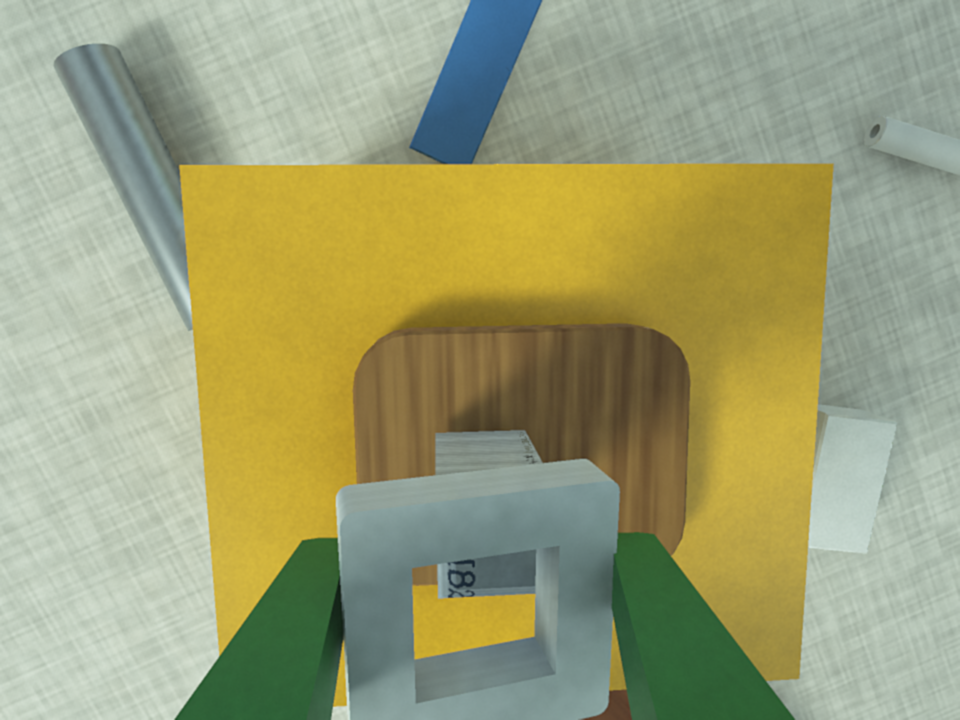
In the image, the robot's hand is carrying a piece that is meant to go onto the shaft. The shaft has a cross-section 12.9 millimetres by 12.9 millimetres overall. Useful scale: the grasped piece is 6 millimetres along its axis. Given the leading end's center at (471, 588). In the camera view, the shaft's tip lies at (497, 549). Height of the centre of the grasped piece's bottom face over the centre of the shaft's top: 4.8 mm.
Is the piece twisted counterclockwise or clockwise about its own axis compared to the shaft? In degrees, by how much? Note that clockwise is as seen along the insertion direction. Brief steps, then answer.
Across its leading end, its midline runs from (341, 610) to (587, 569)
Matched to the shaft, that would run from (341, 610) to (587, 569)
So it's rolled about 0°
Answer: 0°
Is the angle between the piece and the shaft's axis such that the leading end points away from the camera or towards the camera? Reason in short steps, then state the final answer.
If it were straight, the piece would be seen about 29° from end-on
It's seen about 36° from end-on
Its tail end leans 36 - 29 = 7° away from the camera, so its leading end points towards the camera
Answer: Towards
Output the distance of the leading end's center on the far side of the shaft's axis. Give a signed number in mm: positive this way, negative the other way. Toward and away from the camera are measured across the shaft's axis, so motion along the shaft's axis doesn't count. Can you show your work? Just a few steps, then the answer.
Leading end at (471, 588), shaft at (497, 549)
Gap along the axis ≈ 4.8 mm
Pushed straight on, it lands at (468, 566)
Its miss has a component of 12.1 px away from the camera
Scale that way ≈ 8.8 px/mm
Offset = 12.1 / 8.8 = 1.4 mm
Answer: 1.4
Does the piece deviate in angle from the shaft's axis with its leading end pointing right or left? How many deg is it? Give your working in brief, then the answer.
Leading end at (471, 588)
10 mm back along its center line: (502, 654)
If it were straight, that would be at (478, 649)
The difference has a component of 23.0 px right
At about 11.92 px/mm, that's 23.0 / 11.92 = 1.9 mm
Its tail end leans asin(1.9 / 10) = 11° that way, so its leading end points left
Answer: 11° left
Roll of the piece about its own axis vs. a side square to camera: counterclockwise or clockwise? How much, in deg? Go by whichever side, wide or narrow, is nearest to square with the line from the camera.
22° clockwise
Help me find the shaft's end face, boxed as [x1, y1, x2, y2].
[454, 507, 538, 589]
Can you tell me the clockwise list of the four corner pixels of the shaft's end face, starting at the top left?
(454, 511), (538, 507), (538, 585), (456, 589)
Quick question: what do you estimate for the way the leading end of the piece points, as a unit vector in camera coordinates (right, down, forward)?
[-0.27, -0.22, 0.94]
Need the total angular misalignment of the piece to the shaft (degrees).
13
